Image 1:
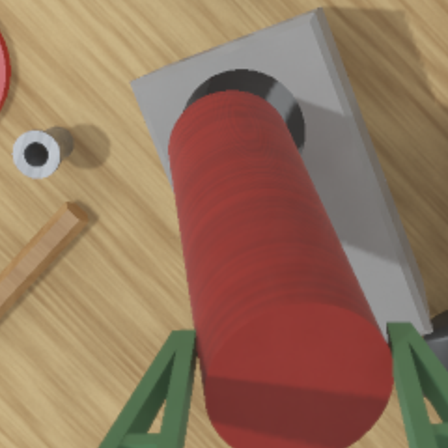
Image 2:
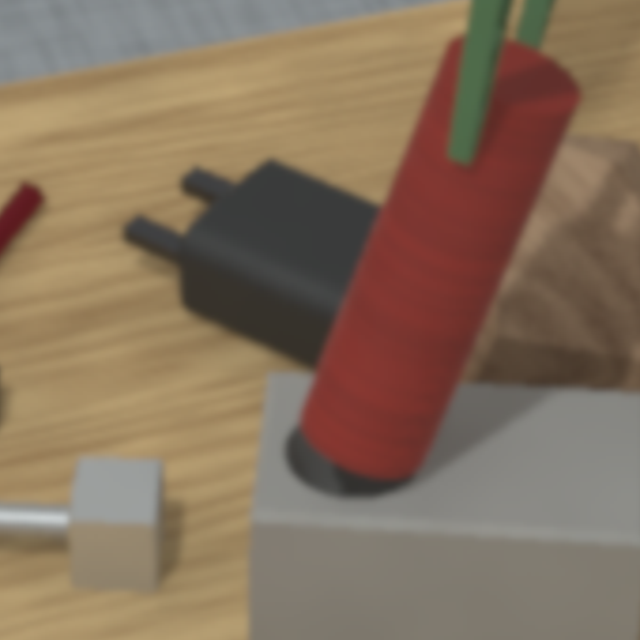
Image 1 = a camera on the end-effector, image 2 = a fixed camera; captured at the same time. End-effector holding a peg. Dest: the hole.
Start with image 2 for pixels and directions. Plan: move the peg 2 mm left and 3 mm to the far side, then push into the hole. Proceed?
No. Swing the peg's back end 17.4 degrees left and 8.2 degrees to the near side, pivoting on its tip. Then make that move, and slide it straight in.
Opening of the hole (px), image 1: (242, 131)
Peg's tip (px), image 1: (229, 148)
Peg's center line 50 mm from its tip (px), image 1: (264, 264)
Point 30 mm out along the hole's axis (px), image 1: (223, 157)
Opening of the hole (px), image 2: (354, 451)
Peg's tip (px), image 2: (363, 435)
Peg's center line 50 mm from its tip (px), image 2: (450, 224)
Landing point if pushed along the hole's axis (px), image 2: (362, 461)
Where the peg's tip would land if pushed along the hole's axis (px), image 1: (233, 143)
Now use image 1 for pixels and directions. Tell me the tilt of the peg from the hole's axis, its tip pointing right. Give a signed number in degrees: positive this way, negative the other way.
-14.0
